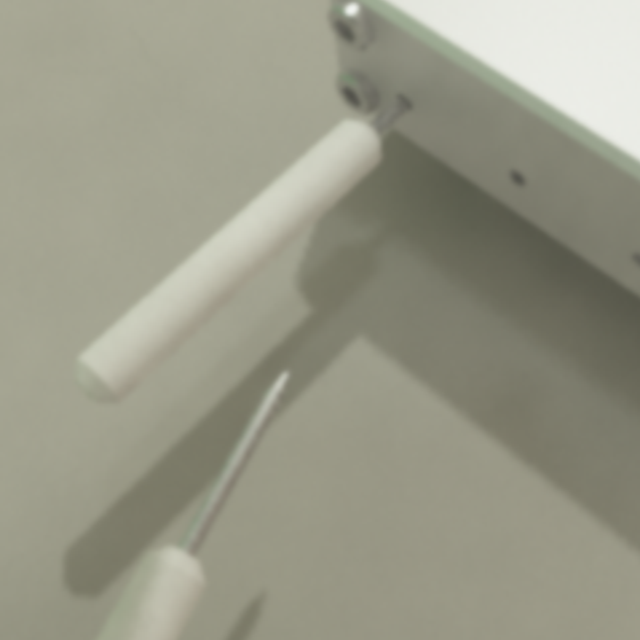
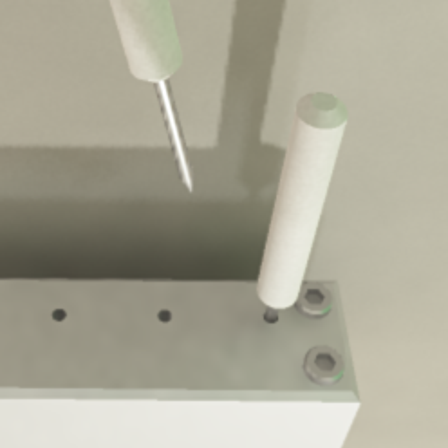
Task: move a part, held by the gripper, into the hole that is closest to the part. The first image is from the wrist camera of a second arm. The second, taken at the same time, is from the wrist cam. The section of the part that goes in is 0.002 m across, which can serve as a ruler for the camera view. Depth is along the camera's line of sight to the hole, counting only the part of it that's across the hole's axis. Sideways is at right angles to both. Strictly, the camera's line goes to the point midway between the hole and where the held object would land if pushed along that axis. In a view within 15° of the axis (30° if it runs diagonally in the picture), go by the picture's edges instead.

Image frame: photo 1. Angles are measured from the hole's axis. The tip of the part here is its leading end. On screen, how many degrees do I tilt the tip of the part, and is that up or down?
16°, down

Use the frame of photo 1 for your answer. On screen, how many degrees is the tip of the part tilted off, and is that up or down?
16°, up

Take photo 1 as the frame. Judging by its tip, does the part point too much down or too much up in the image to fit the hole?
up

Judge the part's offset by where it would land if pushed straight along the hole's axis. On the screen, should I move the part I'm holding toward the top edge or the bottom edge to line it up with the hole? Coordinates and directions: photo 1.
bottom

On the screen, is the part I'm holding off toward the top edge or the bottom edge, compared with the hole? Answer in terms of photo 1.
top

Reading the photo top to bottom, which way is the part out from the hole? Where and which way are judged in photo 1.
Toward the top

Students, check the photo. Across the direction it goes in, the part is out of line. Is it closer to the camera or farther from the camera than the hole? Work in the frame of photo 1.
Closer

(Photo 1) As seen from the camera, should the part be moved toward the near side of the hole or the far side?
far

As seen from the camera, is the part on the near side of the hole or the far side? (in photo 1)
near
